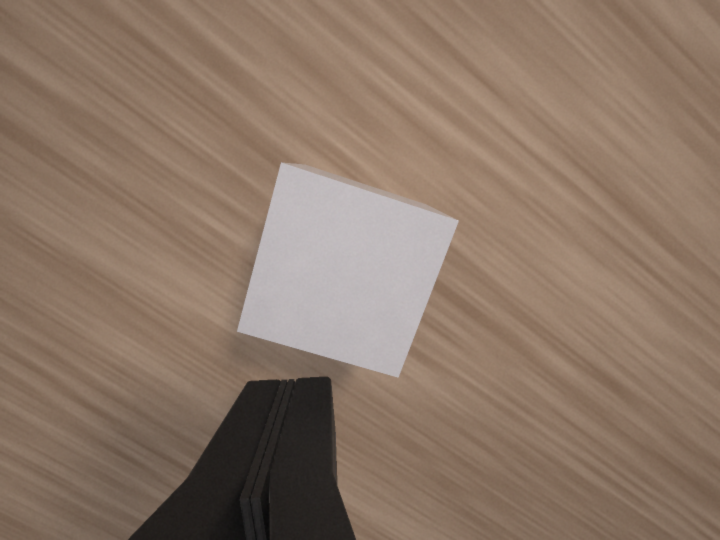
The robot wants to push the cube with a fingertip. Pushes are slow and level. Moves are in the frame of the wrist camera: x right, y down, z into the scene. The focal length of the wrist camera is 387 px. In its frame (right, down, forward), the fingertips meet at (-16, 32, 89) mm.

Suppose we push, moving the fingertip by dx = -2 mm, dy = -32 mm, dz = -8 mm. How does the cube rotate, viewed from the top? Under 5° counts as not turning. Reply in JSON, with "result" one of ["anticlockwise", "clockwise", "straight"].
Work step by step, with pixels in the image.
The push goes from (291, 409) to (274, 268).
In the image, it goes mostly up.
The center of mass is at (346, 258). Projected to the push's height, it's at (345, 262).
The push's line passes left of the center of mass.
Pushing up, left of the center of mass, turns it clockwise.
Answer: {"result": "clockwise"}
